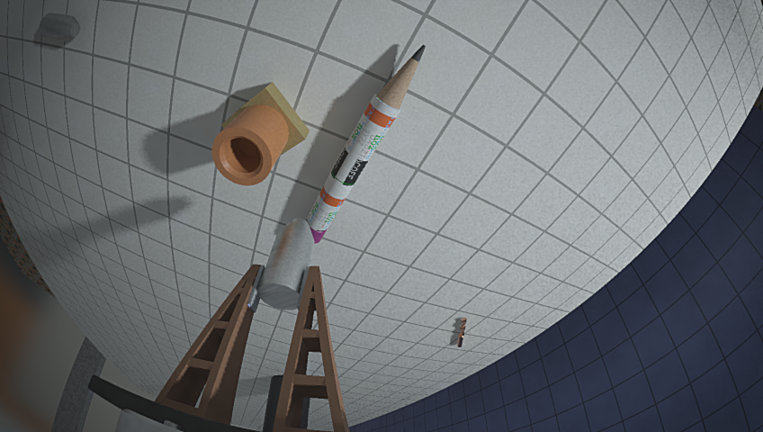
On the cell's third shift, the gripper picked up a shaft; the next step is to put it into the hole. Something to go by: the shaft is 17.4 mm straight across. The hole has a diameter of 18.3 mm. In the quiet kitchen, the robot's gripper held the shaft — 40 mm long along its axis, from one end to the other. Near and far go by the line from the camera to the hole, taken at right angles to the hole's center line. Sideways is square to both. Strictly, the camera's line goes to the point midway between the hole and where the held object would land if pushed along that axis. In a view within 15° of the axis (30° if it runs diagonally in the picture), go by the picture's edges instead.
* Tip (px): (300, 225)
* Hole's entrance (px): (240, 157)
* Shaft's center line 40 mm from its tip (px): (280, 296)
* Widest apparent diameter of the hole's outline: 39 px
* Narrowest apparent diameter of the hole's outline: 32 px
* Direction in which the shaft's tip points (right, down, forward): [-0.01, -0.65, 0.76]
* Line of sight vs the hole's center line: 38 degrees
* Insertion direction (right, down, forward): [-0.01, -0.65, 0.76]
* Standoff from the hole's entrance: 9.0 mm
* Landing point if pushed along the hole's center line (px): (303, 213)
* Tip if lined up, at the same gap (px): (232, 168)
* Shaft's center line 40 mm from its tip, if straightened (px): (280, 296)
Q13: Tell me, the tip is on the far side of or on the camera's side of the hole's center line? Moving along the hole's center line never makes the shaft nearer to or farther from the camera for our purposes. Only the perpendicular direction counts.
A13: Far side
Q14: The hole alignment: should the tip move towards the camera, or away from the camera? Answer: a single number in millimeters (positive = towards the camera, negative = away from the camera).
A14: 12.2
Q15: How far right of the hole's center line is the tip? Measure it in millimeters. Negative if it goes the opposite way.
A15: 38.6
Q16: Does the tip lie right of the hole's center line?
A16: Yes
